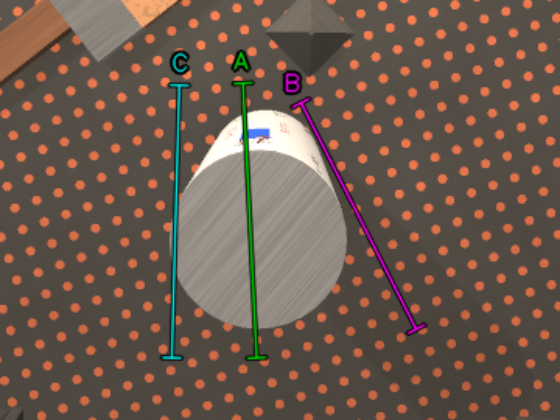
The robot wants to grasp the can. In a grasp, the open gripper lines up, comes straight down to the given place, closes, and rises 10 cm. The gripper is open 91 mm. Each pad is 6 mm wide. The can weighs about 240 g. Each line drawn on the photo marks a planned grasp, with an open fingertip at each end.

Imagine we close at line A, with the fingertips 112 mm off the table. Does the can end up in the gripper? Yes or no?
Yes
